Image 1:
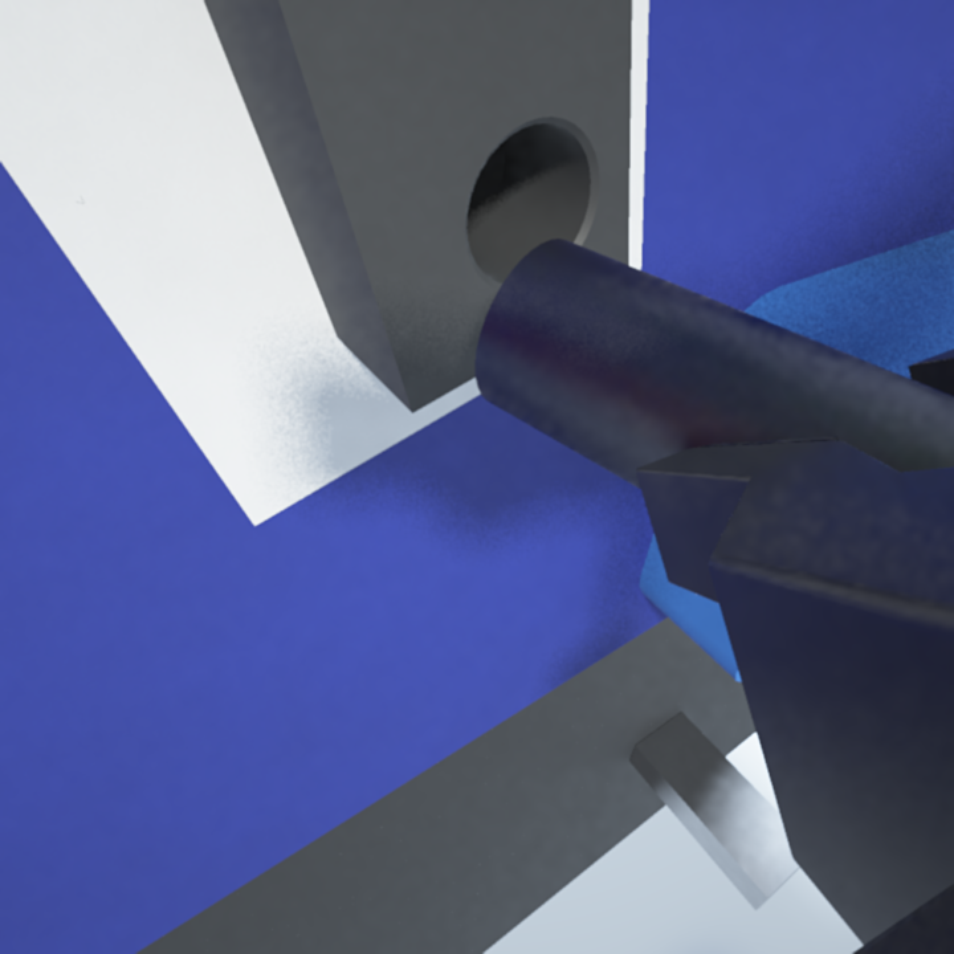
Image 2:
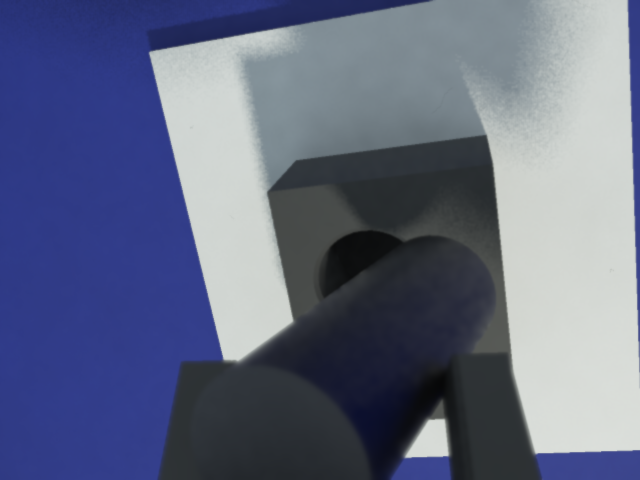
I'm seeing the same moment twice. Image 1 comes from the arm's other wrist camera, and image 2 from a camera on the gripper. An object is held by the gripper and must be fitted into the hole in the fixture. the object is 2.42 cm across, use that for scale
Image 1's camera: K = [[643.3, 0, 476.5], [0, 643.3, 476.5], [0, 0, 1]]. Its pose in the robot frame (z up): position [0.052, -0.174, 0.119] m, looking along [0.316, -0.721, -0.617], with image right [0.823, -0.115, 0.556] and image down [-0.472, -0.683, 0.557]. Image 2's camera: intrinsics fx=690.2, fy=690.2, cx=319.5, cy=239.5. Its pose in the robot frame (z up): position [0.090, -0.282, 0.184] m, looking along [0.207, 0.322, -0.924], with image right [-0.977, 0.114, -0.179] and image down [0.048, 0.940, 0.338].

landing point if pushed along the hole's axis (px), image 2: x=437, y=259
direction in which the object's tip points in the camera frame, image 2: [0.43, -0.23, 0.87]
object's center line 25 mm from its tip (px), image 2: x=392, y=339
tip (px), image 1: x=531, y=326
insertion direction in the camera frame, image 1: [-0.56, -0.56, 0.62]
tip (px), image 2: x=435, y=294

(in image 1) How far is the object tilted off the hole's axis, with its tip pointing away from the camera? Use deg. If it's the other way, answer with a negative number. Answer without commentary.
-15

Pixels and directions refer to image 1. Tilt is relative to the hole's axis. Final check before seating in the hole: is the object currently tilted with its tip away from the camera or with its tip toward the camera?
It is tilted with its tip 15° toward the camera.
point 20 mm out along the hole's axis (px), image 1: x=622, y=254
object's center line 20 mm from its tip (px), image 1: x=657, y=387

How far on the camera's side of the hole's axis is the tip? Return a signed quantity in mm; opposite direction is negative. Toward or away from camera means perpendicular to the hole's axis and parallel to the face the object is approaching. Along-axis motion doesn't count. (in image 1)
8.1

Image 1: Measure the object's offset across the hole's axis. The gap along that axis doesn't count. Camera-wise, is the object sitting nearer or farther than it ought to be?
nearer
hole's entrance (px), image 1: x=535, y=211
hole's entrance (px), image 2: x=370, y=282
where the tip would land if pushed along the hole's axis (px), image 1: x=458, y=276
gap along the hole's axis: 19.1 mm
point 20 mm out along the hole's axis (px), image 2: x=359, y=320
